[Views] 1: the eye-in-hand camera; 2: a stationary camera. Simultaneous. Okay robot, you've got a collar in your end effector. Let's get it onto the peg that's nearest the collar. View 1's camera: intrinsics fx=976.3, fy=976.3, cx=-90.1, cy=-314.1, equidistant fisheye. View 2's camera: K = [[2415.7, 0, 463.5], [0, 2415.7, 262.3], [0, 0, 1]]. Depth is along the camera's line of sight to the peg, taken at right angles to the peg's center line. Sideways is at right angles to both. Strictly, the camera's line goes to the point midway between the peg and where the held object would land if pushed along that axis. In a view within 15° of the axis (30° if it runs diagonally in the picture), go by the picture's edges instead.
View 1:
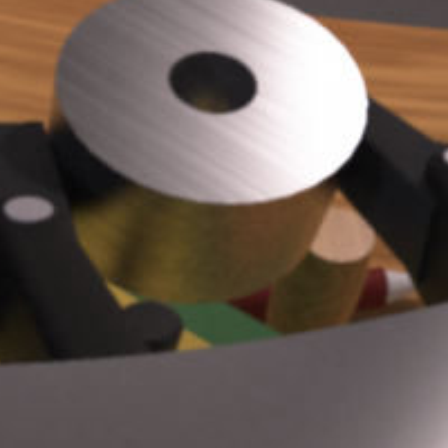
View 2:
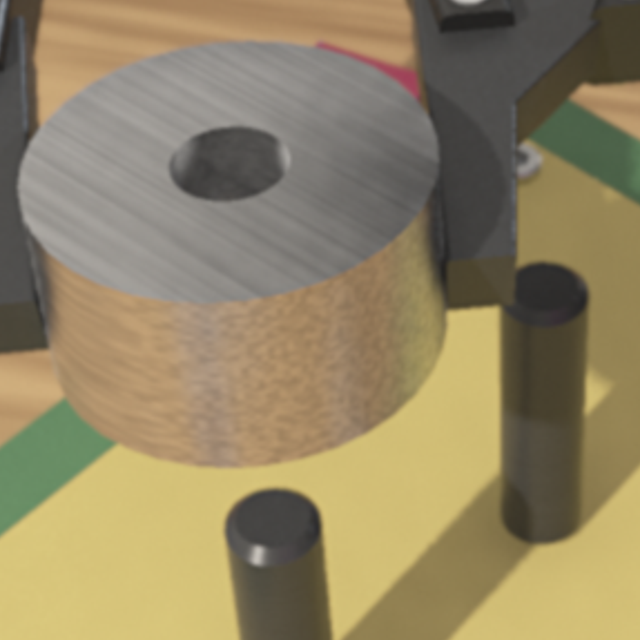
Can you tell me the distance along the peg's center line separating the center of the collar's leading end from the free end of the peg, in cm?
2.8 cm
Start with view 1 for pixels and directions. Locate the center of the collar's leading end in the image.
[183, 188]
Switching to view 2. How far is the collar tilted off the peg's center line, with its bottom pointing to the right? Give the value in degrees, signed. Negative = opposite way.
0
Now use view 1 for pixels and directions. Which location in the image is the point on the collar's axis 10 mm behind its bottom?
[198, 136]
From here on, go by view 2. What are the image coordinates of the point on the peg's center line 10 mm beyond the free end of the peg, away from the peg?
[264, 454]
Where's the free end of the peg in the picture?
[272, 518]
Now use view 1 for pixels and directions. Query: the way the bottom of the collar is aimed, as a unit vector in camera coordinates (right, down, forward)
[-0.01, 0.93, 0.36]
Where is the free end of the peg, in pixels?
[150, 320]
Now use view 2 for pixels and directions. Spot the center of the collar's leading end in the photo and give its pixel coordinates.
[249, 328]
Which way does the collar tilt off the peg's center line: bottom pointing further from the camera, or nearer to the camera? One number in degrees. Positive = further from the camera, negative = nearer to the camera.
-6
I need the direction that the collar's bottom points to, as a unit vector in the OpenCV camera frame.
[0.03, 0.76, 0.65]
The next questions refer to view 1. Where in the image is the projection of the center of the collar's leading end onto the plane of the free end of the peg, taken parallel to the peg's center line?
[150, 320]
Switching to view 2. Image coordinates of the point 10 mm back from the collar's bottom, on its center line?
[239, 245]
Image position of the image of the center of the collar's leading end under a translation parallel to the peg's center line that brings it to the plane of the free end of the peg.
[272, 518]
